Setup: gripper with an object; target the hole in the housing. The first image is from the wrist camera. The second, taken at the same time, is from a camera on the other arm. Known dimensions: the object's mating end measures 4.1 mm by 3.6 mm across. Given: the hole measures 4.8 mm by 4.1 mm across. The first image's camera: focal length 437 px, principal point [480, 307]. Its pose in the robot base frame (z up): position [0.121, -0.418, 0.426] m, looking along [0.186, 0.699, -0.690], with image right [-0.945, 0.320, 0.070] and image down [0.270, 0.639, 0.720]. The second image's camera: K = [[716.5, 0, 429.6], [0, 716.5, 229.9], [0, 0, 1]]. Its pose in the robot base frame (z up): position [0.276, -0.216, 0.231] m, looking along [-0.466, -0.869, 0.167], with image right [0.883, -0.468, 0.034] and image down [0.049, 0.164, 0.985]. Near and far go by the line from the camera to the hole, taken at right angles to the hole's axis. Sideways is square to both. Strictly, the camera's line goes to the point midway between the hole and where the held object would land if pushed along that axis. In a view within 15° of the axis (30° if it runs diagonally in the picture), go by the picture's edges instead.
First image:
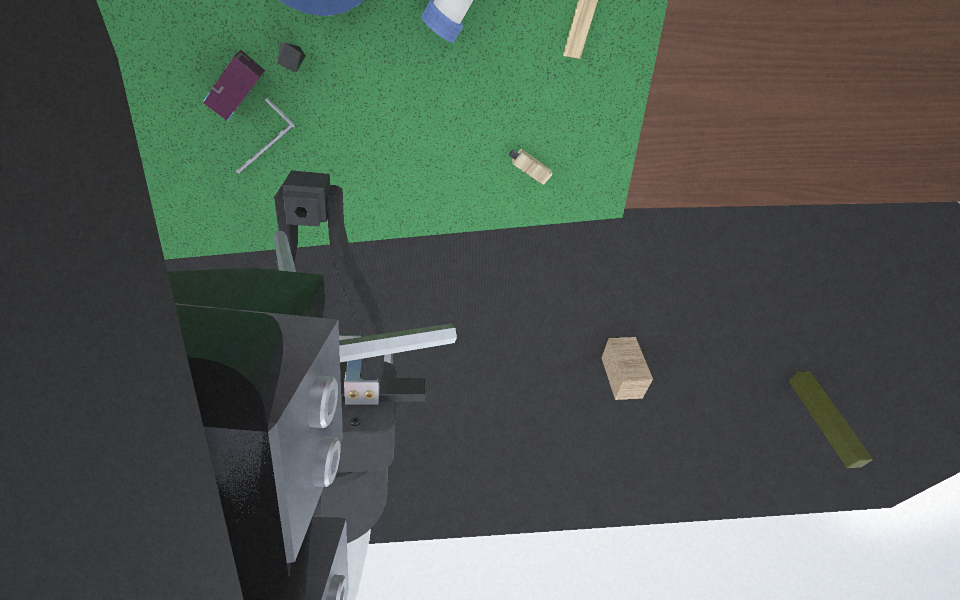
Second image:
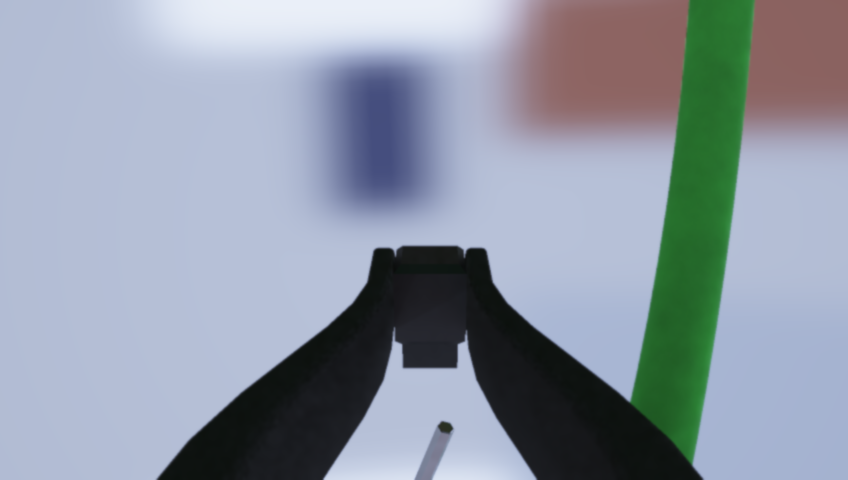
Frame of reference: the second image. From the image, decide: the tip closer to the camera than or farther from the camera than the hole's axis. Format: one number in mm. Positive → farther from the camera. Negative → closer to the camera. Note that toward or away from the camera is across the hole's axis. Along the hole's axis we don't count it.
-1

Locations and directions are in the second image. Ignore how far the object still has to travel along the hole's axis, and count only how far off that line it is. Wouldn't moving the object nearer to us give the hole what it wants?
No

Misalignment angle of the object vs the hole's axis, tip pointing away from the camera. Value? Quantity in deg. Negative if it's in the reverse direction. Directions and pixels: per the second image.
-13
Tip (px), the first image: [280, 236]
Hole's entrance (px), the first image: [301, 212]
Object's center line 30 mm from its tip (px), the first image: [286, 264]
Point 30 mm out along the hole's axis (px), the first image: [282, 253]
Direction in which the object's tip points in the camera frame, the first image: [-0.43, -0.40, 0.81]
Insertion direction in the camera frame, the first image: [-0.13, -0.60, 0.79]
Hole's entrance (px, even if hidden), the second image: [430, 356]
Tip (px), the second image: [446, 426]
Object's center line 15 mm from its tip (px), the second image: [427, 469]
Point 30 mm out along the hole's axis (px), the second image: [430, 471]
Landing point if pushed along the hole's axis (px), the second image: [446, 359]
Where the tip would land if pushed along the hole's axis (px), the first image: [291, 214]

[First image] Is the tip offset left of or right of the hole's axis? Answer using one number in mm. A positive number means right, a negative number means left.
-3

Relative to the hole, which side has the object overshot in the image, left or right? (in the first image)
Left
